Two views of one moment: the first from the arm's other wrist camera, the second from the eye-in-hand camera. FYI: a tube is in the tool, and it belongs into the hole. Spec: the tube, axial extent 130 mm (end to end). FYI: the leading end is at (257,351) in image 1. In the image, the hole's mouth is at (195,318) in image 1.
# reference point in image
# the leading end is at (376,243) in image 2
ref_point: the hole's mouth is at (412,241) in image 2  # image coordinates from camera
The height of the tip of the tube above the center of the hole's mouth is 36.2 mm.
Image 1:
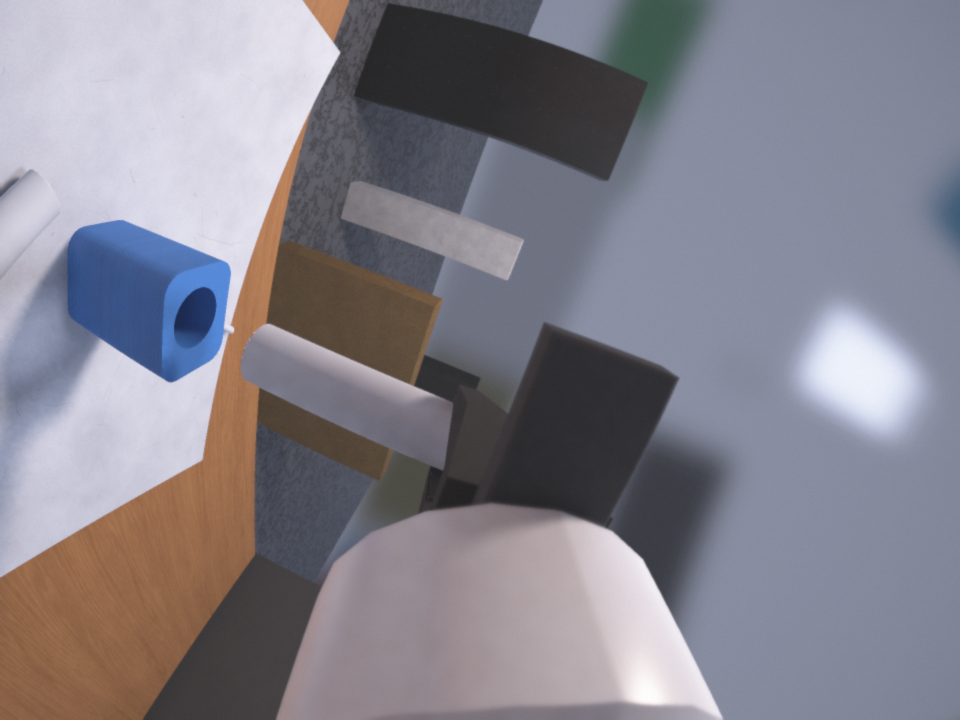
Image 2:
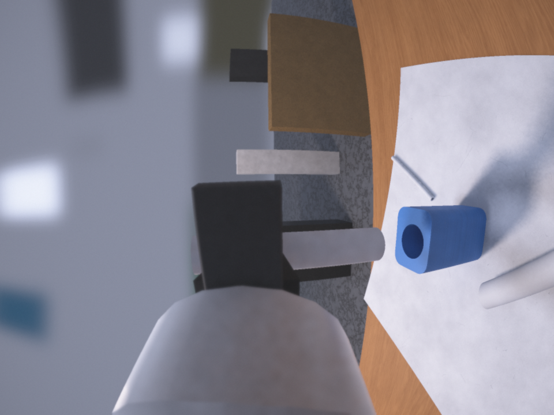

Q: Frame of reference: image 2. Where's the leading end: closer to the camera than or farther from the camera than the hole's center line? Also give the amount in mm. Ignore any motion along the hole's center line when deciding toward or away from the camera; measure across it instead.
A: 0.8 mm closer
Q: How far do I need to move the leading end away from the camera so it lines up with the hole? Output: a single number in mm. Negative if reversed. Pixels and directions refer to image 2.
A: 0.8
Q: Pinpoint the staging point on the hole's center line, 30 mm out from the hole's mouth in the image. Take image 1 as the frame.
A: (246,343)
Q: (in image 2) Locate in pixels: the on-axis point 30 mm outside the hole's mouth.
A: (383,244)
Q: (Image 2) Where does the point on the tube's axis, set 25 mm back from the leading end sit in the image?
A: (347,246)
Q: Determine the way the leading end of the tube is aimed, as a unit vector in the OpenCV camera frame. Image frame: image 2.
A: [0.98, -0.03, 0.17]
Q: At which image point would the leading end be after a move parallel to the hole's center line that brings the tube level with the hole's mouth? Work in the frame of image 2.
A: (412,240)
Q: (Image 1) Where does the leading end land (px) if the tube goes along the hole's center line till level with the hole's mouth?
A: (195,321)
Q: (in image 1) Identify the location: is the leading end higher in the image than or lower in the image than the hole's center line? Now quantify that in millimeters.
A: 1.3 mm lower
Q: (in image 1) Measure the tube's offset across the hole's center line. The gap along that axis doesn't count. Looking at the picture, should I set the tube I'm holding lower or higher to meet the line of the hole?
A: higher
